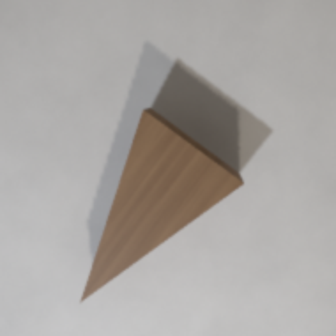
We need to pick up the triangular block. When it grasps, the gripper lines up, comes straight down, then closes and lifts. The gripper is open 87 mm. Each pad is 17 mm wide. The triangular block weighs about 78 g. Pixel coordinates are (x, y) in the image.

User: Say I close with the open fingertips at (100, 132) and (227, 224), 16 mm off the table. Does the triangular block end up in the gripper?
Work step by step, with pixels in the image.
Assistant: Way in: clear.
The fingers overlap it by 23 mm from their tips.
Width at the pads: 53 mm
Once gripped, the pads press on it about 15° from head-on.
Weight: about 78 g
Center of mass: (158, 193), 9 mm horizontally from the middle of where it's gripped
The pads can hold that.
Answer: Yes.
